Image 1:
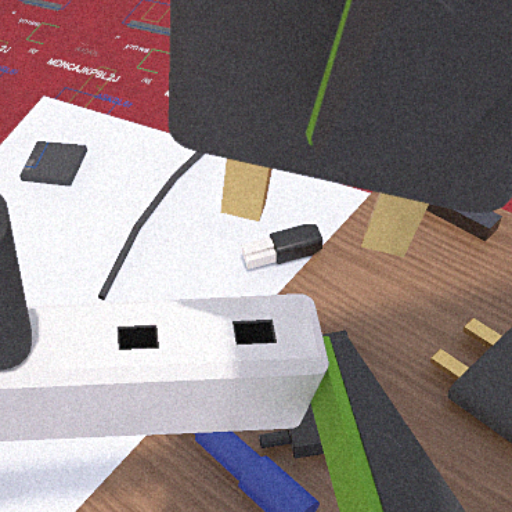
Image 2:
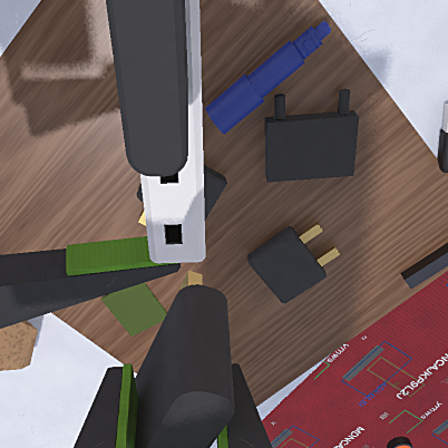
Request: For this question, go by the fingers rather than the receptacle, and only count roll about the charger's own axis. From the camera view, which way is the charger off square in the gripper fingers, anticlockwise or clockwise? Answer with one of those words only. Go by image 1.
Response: clockwise
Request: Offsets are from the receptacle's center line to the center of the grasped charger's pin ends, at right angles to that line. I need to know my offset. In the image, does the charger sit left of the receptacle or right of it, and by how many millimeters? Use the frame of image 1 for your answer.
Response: Right of it, 14.3 mm
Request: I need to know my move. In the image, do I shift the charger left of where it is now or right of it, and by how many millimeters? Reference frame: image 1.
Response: Left of it, 14.3 mm
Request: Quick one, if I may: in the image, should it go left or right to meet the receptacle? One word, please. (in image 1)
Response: left
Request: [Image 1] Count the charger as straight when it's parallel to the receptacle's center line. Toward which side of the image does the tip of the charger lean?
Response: Right
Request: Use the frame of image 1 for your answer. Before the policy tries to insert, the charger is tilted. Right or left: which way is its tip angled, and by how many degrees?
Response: Right, 2 degrees
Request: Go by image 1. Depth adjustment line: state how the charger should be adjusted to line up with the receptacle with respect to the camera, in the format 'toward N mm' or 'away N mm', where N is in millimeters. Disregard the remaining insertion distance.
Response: toward 6.4 mm
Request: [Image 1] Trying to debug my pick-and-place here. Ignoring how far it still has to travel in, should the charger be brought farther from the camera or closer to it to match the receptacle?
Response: Closer
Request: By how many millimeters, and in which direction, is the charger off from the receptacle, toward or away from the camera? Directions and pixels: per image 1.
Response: 6.4 mm away from the camera
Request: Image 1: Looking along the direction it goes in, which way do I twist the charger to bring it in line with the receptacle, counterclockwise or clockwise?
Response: Twist it 24° counterclockwise.
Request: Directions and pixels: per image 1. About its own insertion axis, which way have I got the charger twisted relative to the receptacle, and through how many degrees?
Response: Clockwise, through 24 degrees.
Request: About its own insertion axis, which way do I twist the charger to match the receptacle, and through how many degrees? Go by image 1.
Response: Counterclockwise, through 24 degrees.
